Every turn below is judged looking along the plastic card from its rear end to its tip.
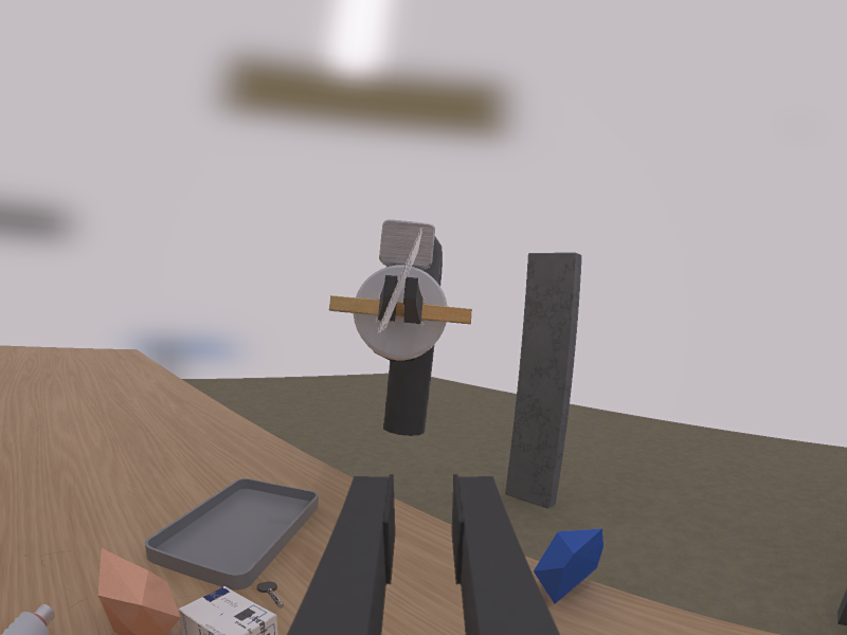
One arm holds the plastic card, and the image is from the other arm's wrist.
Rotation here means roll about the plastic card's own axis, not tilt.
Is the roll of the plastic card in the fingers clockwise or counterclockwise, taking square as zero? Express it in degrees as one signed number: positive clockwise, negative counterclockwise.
-17

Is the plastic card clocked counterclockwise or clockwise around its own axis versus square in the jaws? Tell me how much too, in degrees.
Counterclockwise, 17°
